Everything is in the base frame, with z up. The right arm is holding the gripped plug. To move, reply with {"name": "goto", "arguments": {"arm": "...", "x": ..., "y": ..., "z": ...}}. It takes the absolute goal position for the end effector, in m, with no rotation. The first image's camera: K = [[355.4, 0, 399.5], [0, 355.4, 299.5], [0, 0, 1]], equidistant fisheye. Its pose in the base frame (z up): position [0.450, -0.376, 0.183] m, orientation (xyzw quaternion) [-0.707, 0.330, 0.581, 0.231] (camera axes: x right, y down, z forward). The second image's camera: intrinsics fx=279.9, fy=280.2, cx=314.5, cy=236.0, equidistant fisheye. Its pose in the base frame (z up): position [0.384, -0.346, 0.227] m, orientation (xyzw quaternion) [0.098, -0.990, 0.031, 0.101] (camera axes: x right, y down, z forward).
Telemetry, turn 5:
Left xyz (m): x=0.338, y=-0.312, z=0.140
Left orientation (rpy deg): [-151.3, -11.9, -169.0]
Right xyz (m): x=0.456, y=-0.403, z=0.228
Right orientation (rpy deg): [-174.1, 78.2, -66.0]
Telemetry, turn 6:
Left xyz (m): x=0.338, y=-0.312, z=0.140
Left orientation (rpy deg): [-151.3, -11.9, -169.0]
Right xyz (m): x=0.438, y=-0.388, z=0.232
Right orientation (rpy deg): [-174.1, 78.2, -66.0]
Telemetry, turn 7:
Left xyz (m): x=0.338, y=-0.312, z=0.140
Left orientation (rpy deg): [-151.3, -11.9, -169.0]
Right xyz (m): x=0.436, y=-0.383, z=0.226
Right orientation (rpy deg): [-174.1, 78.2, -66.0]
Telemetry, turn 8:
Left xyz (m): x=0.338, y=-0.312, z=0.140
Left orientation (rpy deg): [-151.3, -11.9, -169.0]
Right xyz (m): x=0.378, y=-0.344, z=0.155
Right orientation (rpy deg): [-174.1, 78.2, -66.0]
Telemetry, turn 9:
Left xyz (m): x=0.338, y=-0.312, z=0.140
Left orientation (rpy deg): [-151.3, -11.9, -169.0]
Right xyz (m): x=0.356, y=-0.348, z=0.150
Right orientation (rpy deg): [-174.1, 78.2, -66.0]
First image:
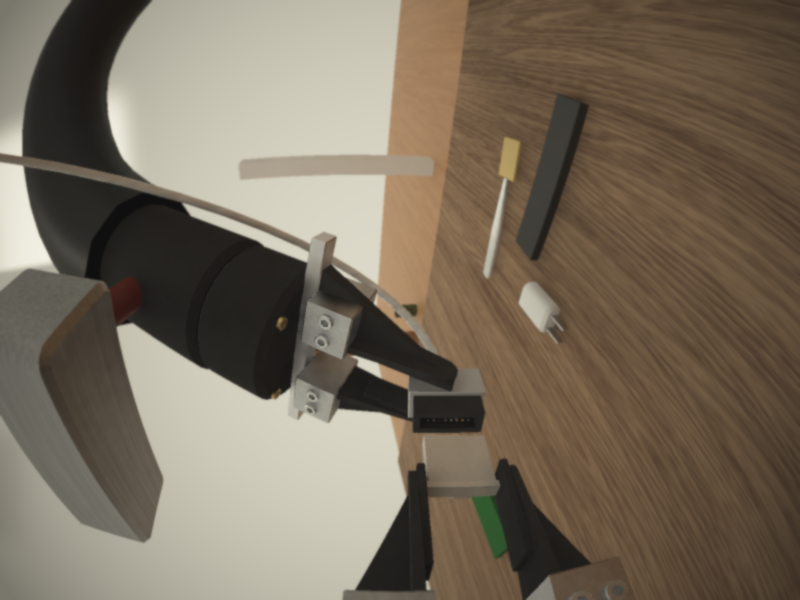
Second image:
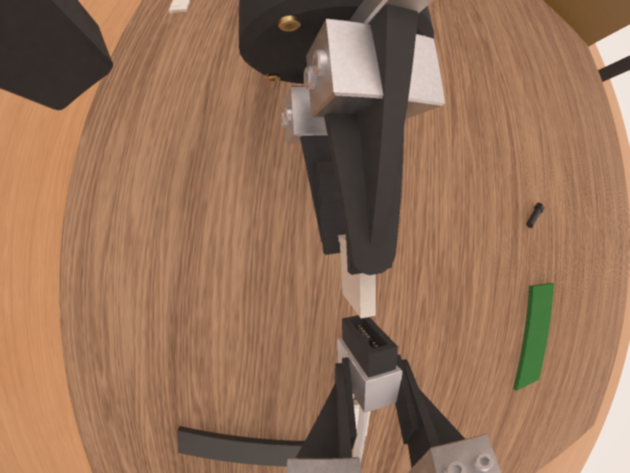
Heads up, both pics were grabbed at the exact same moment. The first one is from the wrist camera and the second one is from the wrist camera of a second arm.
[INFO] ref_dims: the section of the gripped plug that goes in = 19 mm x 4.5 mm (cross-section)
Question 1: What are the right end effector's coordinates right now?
x=0.356, y=-0.348, z=0.150
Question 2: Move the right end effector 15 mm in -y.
{"name": "goto", "arguments": {"arm": "right", "x": 0.356, "y": -0.363, "z": 0.150}}
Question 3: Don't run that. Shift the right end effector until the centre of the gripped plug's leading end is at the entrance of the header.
{"name": "goto", "arguments": {"arm": "right", "x": 0.350, "y": -0.339, "z": 0.147}}
